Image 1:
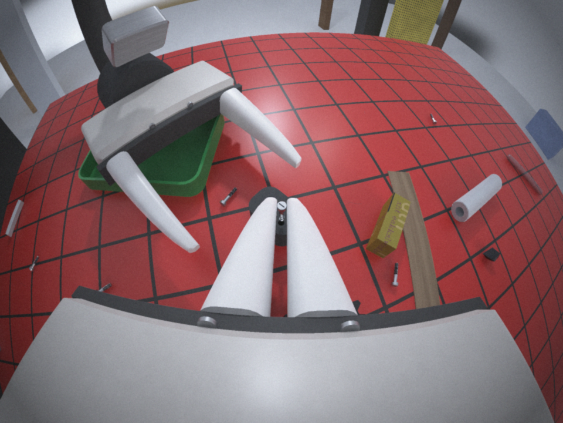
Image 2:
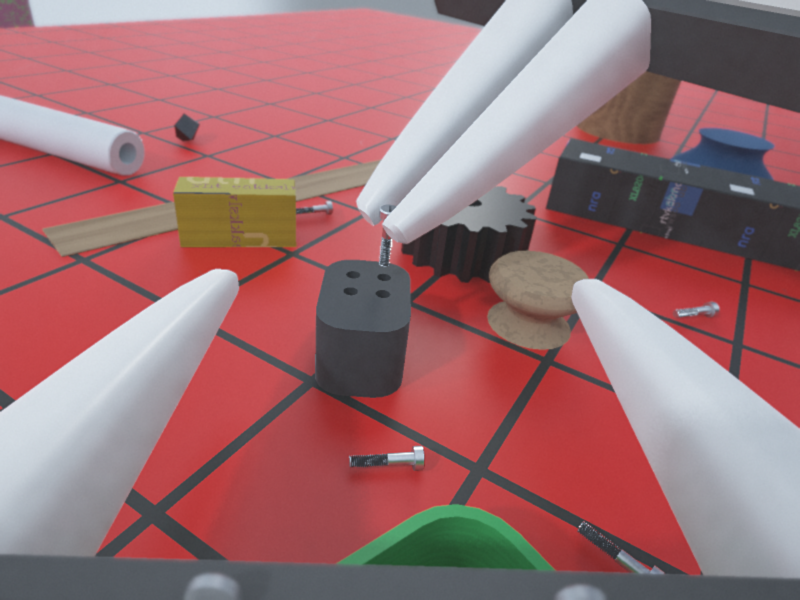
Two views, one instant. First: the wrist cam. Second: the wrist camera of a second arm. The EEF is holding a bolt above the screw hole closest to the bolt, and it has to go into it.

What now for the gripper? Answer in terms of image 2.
It's lined up and straight, so push it straight in.
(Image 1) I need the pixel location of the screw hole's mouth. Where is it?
(281,222)
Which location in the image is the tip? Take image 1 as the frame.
(281,219)
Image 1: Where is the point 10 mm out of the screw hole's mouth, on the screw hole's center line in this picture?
(281,215)
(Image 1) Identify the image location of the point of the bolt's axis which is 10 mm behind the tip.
(281,211)
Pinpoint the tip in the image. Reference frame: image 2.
(383,264)
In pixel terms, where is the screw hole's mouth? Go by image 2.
(383,277)
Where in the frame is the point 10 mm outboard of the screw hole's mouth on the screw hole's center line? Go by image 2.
(386,246)
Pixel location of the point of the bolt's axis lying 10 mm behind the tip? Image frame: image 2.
(387,233)
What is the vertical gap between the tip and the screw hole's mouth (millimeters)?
5
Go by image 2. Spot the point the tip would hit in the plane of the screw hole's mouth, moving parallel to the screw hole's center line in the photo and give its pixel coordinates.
(382,277)
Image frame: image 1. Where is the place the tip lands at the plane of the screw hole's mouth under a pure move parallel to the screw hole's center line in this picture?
(281,222)
